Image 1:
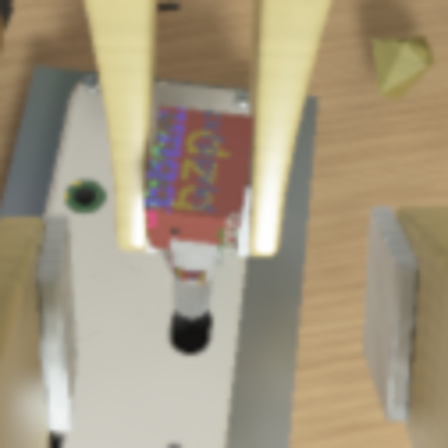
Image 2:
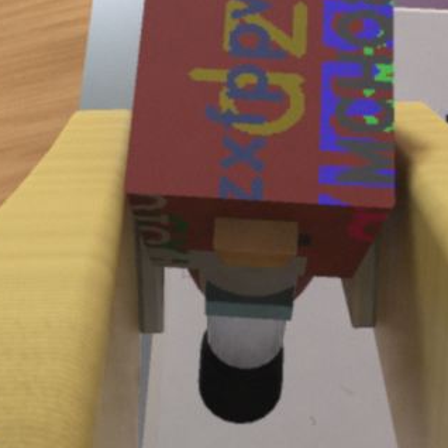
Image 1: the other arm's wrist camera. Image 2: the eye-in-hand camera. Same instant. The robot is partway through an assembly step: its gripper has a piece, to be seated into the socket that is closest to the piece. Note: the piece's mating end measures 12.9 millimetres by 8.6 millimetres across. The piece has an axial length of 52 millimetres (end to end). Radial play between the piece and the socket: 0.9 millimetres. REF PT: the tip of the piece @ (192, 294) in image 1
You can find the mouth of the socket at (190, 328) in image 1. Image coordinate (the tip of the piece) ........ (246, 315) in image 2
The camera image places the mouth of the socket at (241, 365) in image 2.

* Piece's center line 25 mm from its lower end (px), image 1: (195, 236)
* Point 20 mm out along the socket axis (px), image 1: (193, 287)
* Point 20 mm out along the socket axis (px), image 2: (245, 303)
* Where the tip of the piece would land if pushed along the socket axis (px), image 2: (243, 366)
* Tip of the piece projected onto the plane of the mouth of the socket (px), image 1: (190, 328)
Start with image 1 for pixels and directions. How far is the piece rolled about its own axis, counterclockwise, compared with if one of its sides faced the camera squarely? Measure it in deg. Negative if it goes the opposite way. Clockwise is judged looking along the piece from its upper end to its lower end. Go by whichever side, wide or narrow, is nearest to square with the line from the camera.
-4
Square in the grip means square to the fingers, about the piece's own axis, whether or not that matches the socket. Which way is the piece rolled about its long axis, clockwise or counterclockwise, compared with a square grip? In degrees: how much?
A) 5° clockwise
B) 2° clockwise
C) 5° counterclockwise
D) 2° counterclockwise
A
